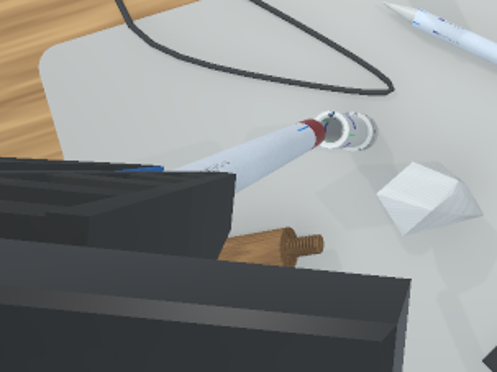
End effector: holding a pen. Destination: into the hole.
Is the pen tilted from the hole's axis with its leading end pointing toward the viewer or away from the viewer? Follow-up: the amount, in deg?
toward, 1 degree
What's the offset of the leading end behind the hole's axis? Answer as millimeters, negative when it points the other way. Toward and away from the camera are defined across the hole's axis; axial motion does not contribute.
-0.7
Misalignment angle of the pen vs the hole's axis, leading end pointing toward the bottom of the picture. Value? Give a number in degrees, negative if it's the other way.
-12
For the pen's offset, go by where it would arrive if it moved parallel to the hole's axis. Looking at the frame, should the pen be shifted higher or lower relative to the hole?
Higher
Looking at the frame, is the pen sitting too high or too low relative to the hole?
Too low
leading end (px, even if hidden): [312, 132]
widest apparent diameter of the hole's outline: 26 px
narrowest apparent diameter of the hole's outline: 26 px
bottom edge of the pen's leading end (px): [312, 143]
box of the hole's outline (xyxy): [316, 116, 342, 142]
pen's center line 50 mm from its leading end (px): [228, 172]
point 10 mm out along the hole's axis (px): [321, 129]
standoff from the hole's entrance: 20.8 mm
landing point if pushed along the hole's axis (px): [331, 133]
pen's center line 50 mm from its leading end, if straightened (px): [231, 128]
